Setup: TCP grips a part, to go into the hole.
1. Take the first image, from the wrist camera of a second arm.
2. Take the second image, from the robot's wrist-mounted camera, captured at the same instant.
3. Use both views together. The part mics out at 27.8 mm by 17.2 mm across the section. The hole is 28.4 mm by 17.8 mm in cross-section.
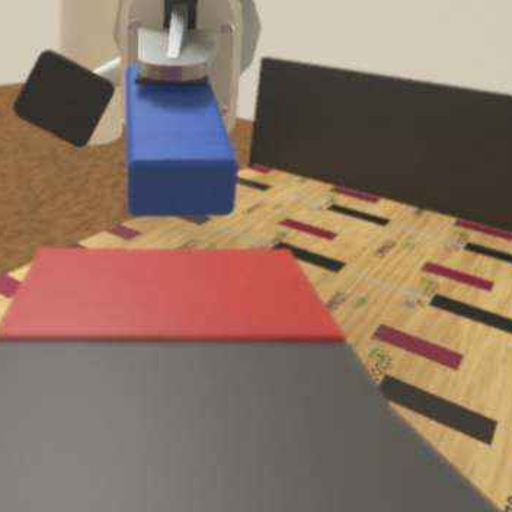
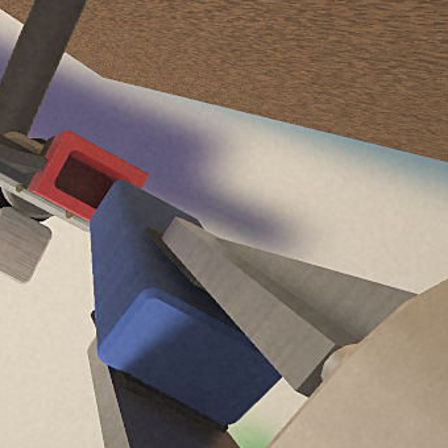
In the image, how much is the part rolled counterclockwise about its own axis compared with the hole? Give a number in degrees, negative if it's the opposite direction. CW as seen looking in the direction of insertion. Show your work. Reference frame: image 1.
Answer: Across its tip, its midline runs from x=132, y=191 to x=232, y=190
Matched to the hole, that would run from x=132, y=192 to x=232, y=190
So it's rolled about 0°
Answer: 0
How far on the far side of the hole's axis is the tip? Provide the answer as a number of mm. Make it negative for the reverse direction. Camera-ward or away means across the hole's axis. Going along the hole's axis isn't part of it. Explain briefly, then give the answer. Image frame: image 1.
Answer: Image 1: tip at x=182, y=191, hole at x=163, y=332
Image 2: tip at x=143, y=222, hole at x=92, y=182
Let g be the gap along the axis, d the offset away from image 1's camera, and s the offset to the right in image 1
s ≈ 6.6 mm
In image 1 it looks 33.8 mm out along the axis: 0.45 g - 0.89 d + 0.06 s = 33.8
In image 2 it looks 15.6 mm out along the axis: 0.24 g + 0.48 d + 0.84 s = 15.6
Solving: g = 58.2 mm, d = -8.1 mm
Answer: -8.1
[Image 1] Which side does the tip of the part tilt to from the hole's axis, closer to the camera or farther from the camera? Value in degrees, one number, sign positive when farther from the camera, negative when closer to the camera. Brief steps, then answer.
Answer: Tip at x=182, y=191
50 mm back along its center line: x=168, y=107
If it were straight, that would be at x=175, y=155
The difference has a component of 49.7 px closer to the camera
At about 3.0 px/mm, that's 49.7 / 3.0 = 16.6 mm
Its tail end leans asin(16.6 / 50) = 19° that way, so its tip points farther from the camera
Answer: 19
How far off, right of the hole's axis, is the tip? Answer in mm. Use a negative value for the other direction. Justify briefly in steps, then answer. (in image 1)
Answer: Tip at x=182, y=191, hole at x=163, y=332
Gap along the axis ≈ 58.3 mm
Pushed straight in, it lands at x=199, y=280
Its miss has a component of 41.2 px right
Scale that way ≈ 6.26 px/mm
Offset = 41.2 / 6.26 = 6.6 mm
Answer: 6.6
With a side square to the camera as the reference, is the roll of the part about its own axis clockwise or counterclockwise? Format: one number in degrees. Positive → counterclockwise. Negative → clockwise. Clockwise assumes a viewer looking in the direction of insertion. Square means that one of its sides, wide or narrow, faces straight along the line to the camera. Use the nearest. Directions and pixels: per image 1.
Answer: 10
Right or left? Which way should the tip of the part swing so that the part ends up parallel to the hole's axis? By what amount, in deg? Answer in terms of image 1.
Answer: 1° left
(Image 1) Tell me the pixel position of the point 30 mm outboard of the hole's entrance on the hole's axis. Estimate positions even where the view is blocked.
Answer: x=161, y=264
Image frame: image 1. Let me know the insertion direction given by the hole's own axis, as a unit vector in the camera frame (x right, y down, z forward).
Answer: [0.01, 0.15, -0.99]
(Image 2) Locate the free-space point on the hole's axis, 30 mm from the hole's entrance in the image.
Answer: x=113, y=184
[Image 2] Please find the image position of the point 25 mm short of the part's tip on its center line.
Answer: x=155, y=259
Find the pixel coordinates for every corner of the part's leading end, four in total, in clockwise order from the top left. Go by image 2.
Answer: x=119, y=180, x=196, y=222, x=166, y=262, x=91, y=222
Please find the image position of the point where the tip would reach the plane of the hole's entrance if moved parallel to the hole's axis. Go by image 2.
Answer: x=93, y=208
